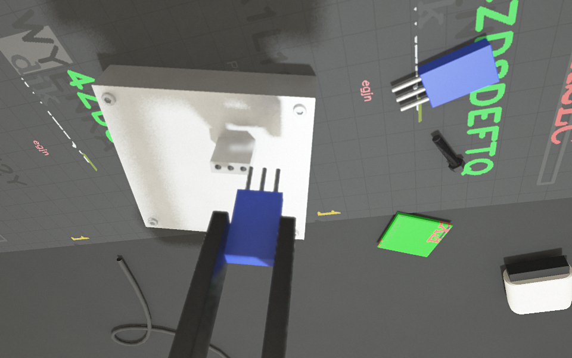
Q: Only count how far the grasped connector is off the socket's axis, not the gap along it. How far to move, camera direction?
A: 8.9 mm away from the camera.
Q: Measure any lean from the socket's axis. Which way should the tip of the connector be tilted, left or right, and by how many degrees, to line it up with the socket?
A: Right, 3 degrees
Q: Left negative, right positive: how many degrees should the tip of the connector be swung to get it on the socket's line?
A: 3°
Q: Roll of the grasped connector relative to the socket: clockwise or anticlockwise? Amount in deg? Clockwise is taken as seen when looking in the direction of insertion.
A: 0 deg
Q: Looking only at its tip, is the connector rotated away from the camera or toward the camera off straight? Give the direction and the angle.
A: Toward the camera, 11°
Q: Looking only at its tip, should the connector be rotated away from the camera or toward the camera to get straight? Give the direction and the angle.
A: Away from the camera, 11°
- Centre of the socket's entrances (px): (230, 168)
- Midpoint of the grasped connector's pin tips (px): (264, 168)
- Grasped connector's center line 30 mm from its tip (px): (253, 242)
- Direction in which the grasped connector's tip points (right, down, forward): [0.09, -0.82, 0.57]
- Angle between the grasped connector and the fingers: 11 deg
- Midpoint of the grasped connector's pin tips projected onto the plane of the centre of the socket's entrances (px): (266, 160)
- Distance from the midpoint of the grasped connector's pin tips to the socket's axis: 0.0155 m
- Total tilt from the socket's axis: 11 deg
